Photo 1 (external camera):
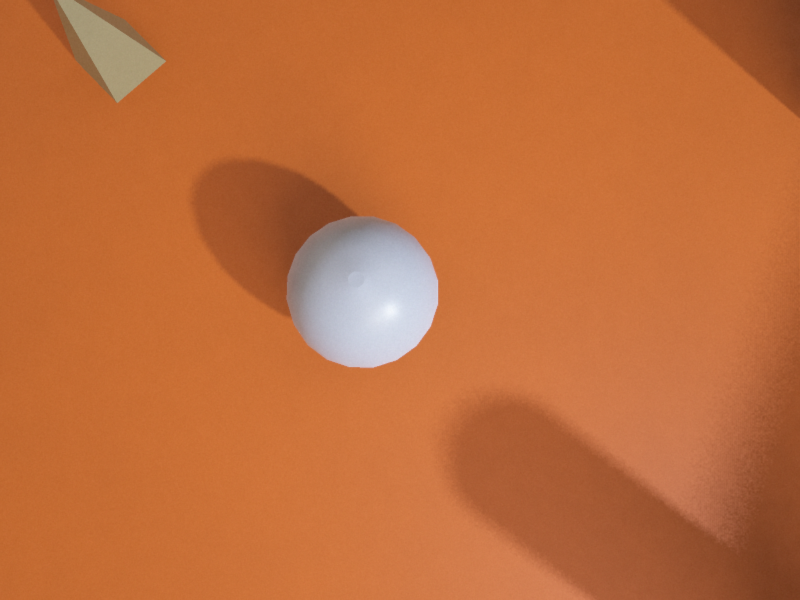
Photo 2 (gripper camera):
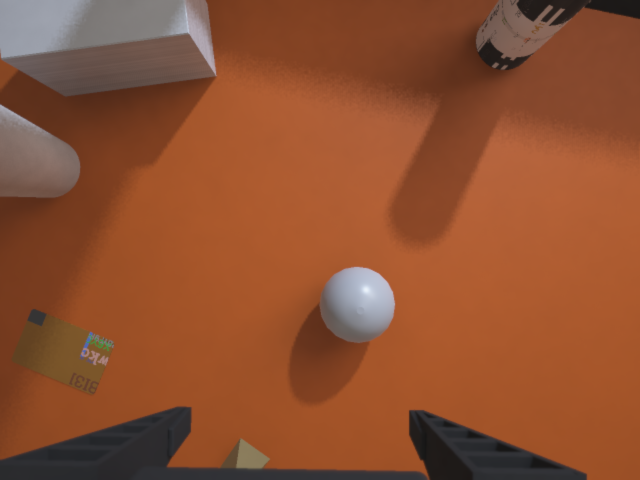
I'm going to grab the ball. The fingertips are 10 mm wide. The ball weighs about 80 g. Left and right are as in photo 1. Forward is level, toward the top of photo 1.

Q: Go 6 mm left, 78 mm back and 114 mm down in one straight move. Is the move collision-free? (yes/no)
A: yes
